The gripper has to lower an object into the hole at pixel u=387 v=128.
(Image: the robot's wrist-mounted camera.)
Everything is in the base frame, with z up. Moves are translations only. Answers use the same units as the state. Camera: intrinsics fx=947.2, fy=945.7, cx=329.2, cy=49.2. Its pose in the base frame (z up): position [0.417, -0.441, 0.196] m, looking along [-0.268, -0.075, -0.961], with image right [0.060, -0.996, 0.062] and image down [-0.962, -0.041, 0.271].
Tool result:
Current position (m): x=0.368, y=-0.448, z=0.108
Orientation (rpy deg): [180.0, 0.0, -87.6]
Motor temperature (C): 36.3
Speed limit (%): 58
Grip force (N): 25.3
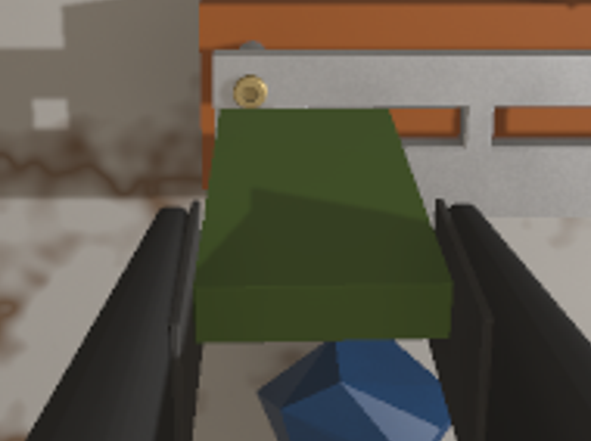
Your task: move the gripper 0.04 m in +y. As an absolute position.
x=0.368, y=-0.408, z=0.108

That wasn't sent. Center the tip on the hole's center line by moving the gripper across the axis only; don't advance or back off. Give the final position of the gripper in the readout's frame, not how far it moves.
x=0.364, y=-0.461, z=0.108
